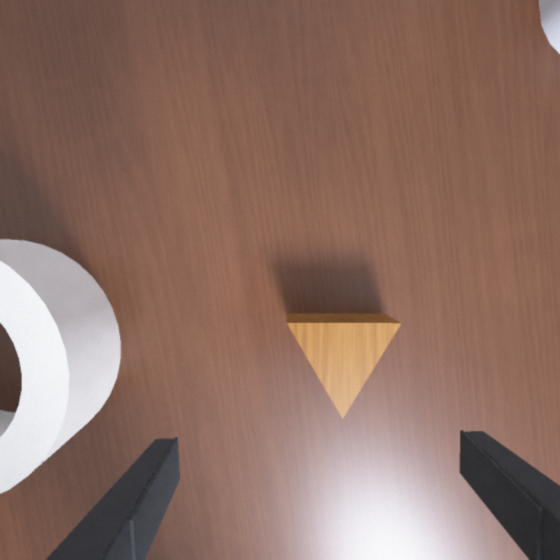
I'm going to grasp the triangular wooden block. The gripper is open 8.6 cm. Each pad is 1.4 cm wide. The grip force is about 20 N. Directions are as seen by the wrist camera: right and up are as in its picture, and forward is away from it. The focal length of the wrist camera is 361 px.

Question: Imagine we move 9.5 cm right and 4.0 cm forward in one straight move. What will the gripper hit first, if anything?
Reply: Nothing

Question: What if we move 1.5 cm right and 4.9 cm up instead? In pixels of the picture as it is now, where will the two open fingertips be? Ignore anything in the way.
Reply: [226, 297] and [507, 290]

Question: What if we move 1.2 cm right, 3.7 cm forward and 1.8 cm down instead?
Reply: [233, 456] and [443, 451]
